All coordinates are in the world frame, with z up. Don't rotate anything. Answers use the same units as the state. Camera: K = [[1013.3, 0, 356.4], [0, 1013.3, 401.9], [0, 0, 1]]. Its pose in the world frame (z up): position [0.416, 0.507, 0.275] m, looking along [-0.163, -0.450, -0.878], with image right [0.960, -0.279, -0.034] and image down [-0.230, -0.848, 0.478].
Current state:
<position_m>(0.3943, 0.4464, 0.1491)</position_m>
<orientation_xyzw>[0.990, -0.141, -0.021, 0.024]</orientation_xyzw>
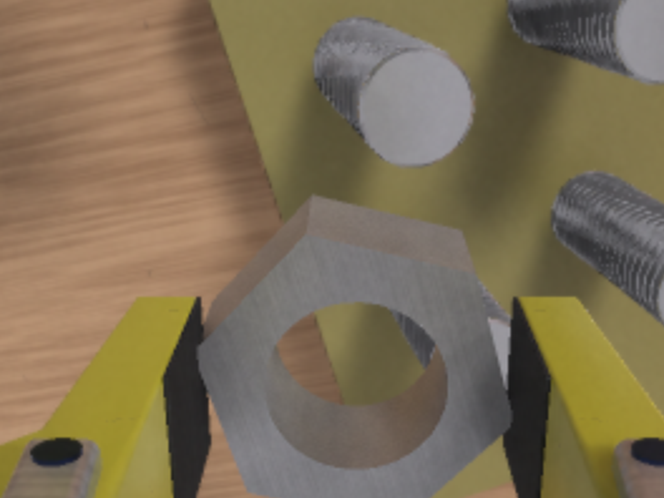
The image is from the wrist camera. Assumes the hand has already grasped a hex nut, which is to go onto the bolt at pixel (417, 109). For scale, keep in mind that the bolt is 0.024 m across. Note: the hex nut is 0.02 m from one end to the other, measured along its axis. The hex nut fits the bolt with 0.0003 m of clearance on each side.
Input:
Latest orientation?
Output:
[0.990, -0.141, -0.021, 0.024]
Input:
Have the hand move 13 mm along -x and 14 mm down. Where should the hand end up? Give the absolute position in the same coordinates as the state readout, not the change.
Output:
(0.3813, 0.4464, 0.1351)
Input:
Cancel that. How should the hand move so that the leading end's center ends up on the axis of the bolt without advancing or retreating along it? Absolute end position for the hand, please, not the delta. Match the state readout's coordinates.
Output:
(0.4210, 0.4629, 0.1436)
